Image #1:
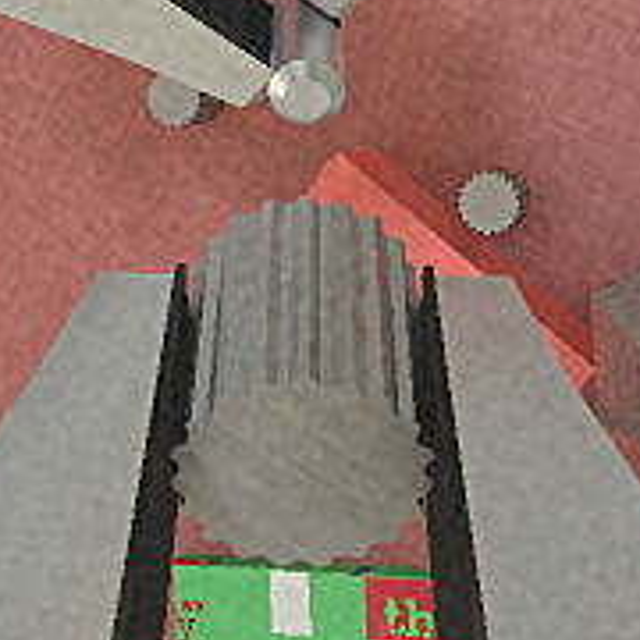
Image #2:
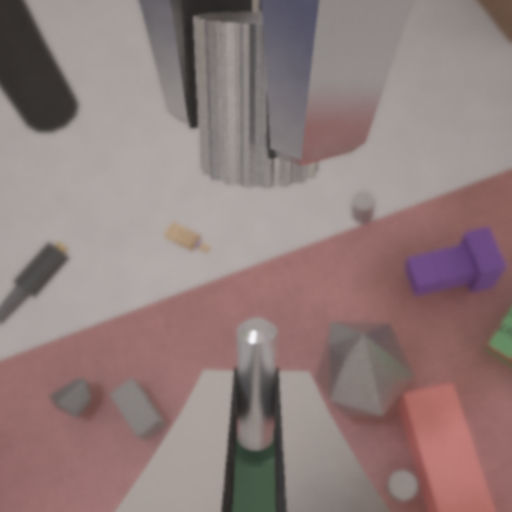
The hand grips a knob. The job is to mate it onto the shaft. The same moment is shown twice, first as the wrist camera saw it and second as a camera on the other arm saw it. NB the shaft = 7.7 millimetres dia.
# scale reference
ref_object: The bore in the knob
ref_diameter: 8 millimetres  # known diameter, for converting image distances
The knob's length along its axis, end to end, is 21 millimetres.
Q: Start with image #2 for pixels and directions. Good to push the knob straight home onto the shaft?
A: Yes. It's lined up and straight, so push it straight on.

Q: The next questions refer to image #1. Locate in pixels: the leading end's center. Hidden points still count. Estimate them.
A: (304, 288)

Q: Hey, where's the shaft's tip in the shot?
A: (306, 99)

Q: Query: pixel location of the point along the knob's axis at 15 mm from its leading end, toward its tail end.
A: (303, 415)

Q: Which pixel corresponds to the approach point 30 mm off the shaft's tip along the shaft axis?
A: (304, 288)

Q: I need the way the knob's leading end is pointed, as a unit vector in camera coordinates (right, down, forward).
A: [-0.02, -0.54, 0.84]

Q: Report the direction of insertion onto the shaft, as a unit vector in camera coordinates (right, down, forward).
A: [-0.02, -0.54, 0.84]

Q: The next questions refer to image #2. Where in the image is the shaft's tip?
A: (257, 324)

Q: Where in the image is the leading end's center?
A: (259, 167)

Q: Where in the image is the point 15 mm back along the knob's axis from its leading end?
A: (261, 65)

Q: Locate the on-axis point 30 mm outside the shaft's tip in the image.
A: (259, 167)

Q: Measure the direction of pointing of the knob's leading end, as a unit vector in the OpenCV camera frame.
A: [-0.02, 0.84, 0.54]

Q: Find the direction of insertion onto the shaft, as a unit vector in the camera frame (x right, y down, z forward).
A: [-0.03, 0.84, 0.54]

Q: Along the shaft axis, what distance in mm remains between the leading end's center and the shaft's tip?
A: 30 mm

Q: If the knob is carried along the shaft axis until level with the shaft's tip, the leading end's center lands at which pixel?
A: (257, 324)

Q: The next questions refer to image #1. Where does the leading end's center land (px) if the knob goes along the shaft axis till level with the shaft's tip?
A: (306, 100)
